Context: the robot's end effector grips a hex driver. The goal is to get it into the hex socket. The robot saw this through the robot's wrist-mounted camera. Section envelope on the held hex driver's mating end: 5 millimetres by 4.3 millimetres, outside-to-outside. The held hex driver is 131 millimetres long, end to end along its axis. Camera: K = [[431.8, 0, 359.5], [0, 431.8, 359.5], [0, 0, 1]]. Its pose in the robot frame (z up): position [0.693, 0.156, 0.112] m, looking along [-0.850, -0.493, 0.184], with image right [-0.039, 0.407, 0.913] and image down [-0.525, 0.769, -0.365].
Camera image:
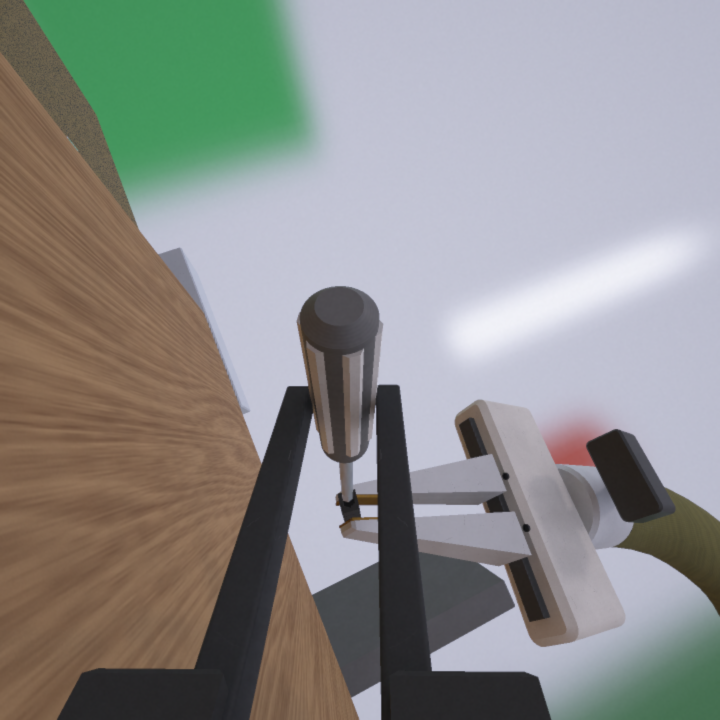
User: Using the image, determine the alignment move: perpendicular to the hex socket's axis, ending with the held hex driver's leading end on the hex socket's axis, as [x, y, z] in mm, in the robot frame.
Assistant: [0.0, -2.5, 0.5]
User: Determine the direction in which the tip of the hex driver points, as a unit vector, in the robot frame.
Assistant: [-1.00, -0.01, -0.05]
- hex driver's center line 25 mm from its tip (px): (346, 479)
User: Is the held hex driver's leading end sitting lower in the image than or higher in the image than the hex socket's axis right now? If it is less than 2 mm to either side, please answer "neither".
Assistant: lower
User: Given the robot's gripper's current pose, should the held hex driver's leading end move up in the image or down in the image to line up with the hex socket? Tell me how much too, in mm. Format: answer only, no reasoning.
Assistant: 2 mm up
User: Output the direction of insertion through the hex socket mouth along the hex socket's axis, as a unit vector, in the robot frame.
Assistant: [-1.00, 0.00, 0.00]
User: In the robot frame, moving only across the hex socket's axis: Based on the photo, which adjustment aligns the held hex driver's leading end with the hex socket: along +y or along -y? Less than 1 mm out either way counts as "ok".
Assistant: -y
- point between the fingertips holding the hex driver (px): (343, 398)
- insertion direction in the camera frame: [0.04, 0.53, 0.85]
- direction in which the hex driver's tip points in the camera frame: [-0.01, 0.53, 0.85]
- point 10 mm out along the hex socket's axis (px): (347, 495)
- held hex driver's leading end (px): (347, 496)
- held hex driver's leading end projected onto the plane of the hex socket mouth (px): (349, 506)
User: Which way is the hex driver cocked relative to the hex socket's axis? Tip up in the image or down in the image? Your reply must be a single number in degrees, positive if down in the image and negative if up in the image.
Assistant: +0.6
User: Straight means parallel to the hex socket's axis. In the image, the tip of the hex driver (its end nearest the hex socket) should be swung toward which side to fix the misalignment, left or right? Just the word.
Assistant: right
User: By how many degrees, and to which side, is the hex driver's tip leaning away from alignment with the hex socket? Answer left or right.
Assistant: 2.9 degrees, left
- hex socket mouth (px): (348, 501)
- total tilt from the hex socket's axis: 3.0°
